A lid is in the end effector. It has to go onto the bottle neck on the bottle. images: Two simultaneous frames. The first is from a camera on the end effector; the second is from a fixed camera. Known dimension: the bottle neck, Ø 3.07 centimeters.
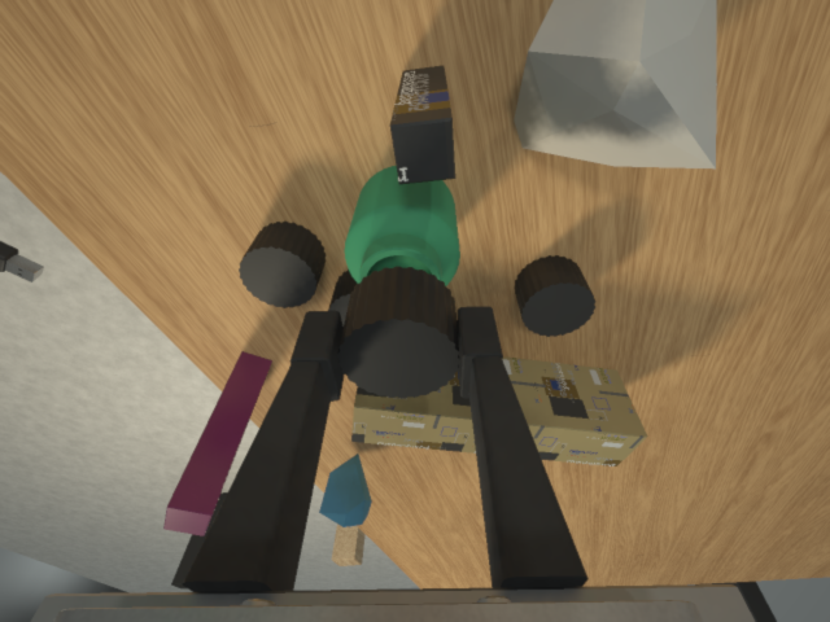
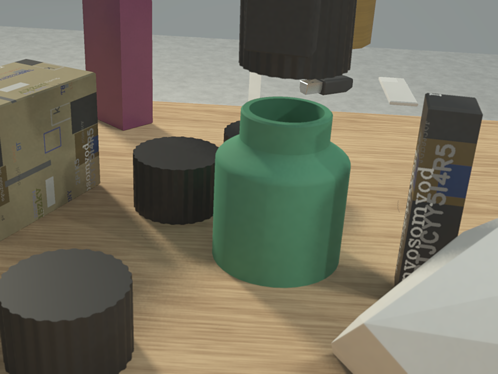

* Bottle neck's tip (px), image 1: (400, 284)
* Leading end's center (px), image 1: (402, 309)
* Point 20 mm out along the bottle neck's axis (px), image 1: (396, 321)
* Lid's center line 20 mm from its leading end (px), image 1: (399, 354)
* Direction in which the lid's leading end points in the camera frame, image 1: [0.01, -0.68, 0.73]
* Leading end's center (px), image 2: (294, 64)
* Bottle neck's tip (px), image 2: (286, 109)
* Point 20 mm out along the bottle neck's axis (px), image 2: (291, 50)
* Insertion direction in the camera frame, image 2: [-0.05, 0.91, 0.42]
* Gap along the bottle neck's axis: 15.9 mm
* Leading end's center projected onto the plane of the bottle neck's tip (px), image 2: (290, 112)
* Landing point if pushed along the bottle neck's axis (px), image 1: (404, 280)
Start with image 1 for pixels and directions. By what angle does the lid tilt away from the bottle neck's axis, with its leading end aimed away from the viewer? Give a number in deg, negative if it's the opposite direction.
-1
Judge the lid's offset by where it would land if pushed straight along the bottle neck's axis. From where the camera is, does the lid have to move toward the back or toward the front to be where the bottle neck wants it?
back
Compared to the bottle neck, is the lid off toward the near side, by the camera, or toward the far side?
Toward the near side, 1.7 mm.
